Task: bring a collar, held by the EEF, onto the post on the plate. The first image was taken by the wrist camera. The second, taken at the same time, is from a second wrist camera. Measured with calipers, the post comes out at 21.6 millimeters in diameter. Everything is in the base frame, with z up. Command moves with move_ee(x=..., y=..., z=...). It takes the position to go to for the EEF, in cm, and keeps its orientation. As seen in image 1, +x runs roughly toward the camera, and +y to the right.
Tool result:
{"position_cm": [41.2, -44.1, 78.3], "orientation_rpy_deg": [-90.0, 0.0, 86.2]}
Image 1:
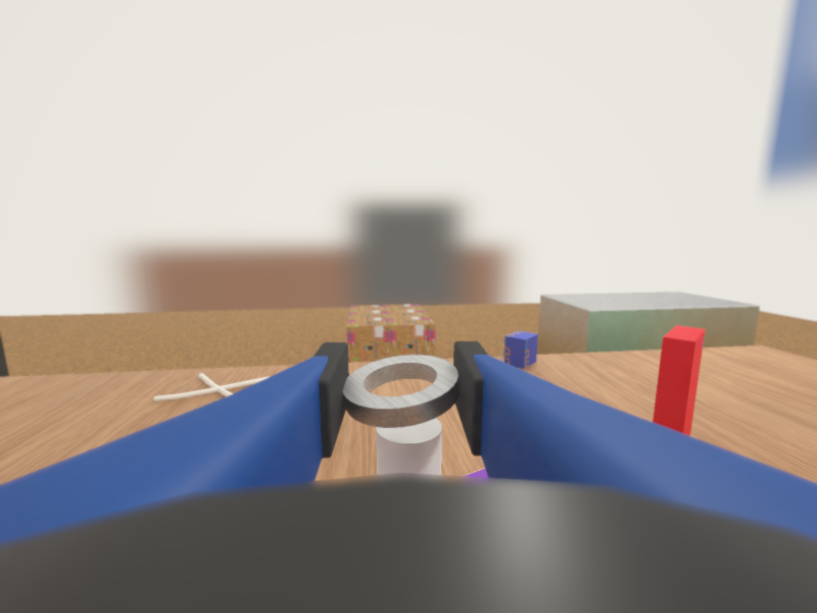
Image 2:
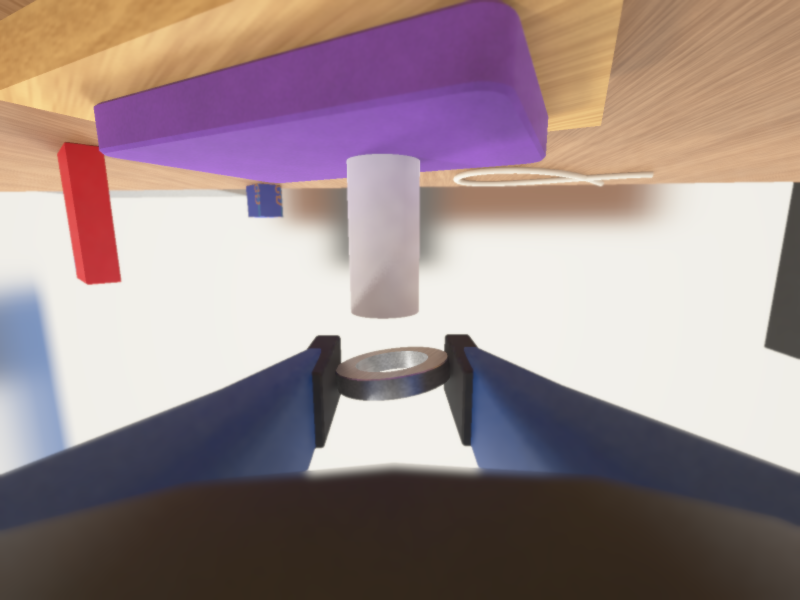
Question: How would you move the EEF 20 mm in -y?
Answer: move_ee(x=41.2, y=-46.1, z=78.3)

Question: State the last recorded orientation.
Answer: [-90.0, 0.0, 86.2]
